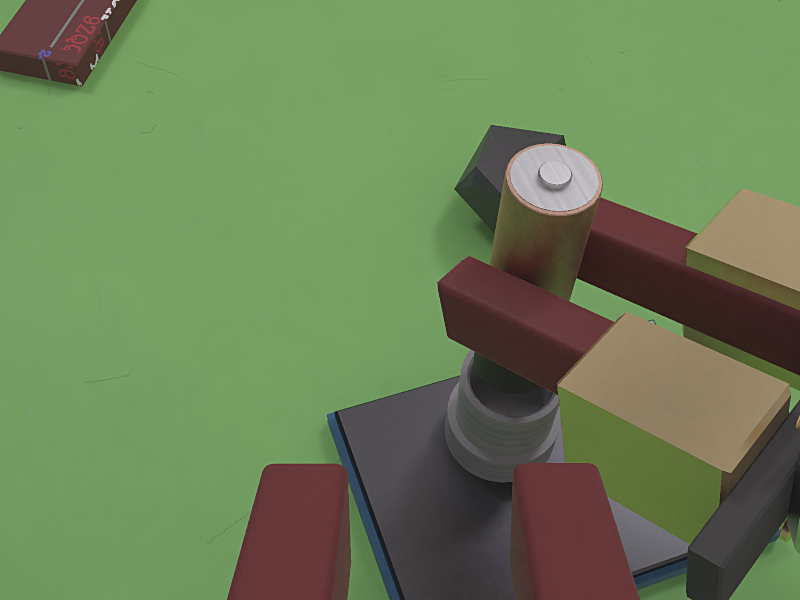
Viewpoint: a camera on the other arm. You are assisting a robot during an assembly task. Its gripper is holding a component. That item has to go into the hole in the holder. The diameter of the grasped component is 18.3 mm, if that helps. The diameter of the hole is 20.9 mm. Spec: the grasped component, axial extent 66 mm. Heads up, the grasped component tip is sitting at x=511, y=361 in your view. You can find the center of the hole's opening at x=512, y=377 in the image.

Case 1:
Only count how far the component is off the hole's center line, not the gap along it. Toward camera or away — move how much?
0.6 mm toward the camera.
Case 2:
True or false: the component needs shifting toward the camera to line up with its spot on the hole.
True
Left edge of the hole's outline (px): x=470, y=367
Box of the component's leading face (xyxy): [473, 330, 549, 394]
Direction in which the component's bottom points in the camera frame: [-0.03, 0.58, 0.81]
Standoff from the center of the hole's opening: 5.8 mm
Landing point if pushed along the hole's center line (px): x=508, y=374
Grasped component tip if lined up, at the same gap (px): x=515, y=365
